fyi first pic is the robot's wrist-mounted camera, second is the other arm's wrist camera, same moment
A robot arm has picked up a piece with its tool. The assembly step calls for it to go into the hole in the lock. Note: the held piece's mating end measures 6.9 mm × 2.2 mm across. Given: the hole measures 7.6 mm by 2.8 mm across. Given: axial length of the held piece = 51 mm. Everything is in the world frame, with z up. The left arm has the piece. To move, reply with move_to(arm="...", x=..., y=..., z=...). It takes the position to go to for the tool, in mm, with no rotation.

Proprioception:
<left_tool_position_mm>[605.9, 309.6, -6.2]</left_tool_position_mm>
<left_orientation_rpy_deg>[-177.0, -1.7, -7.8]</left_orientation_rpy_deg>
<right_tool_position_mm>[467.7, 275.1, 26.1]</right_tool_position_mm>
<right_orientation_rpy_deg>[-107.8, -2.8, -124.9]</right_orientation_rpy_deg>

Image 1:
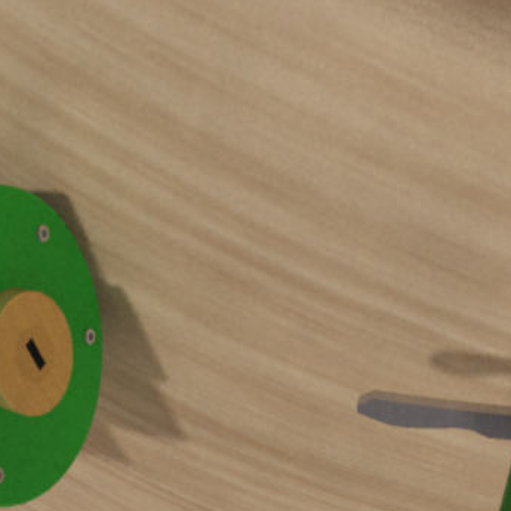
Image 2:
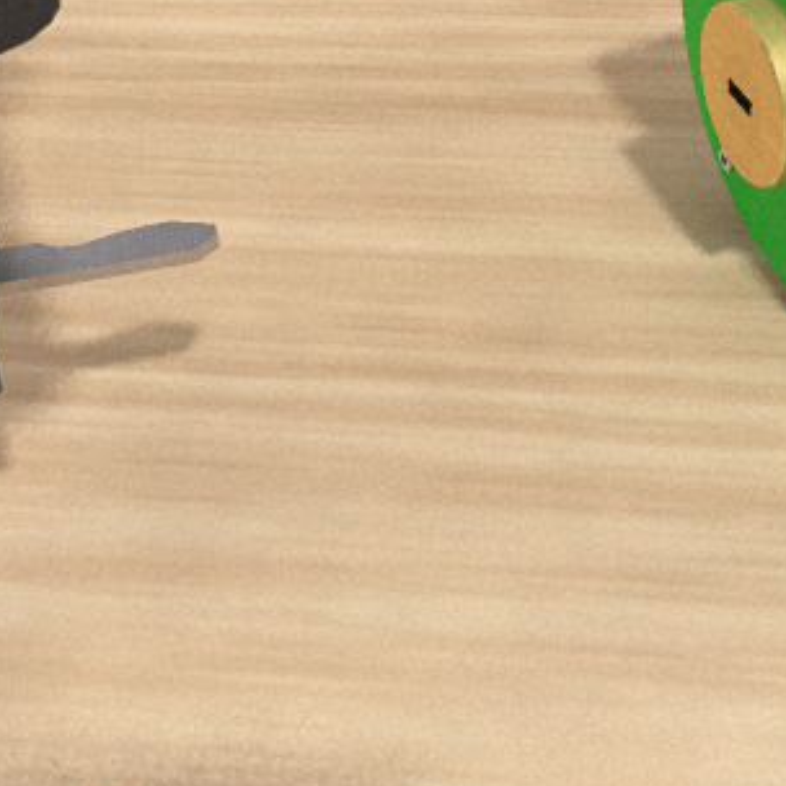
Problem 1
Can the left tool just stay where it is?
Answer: move_to(arm="left", x=605.9, y=309.6, z=-6.2)
